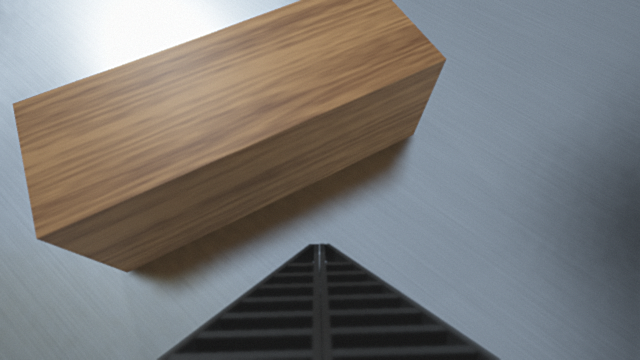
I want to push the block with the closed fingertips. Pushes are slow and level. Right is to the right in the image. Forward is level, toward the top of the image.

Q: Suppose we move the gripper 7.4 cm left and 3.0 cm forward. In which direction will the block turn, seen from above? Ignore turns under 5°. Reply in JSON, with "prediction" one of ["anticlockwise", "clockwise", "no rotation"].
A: {"prediction": "clockwise"}

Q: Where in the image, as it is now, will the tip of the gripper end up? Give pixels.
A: (125, 173)
